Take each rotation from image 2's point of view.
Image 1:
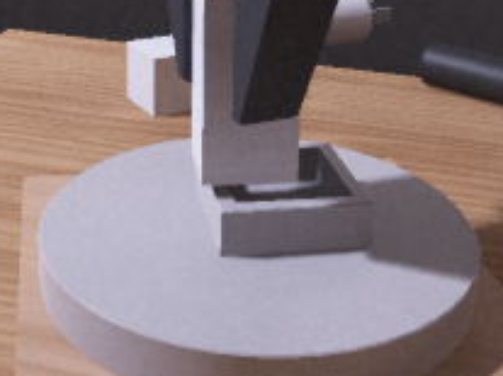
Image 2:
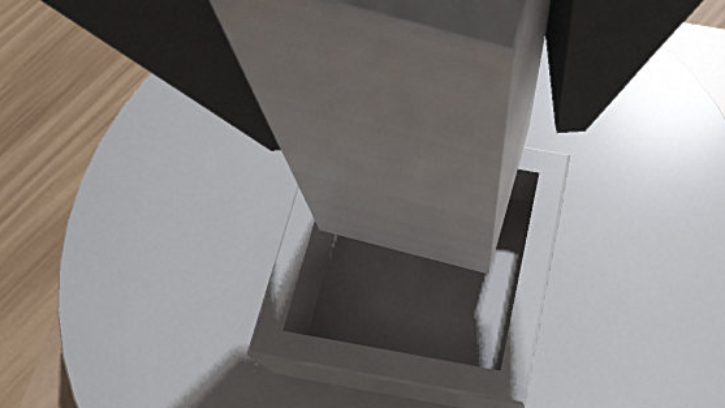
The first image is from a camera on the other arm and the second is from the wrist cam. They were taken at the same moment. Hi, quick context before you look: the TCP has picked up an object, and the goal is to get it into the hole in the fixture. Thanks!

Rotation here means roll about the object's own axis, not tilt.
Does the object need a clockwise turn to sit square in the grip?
No
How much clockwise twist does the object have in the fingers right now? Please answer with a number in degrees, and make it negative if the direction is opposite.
18
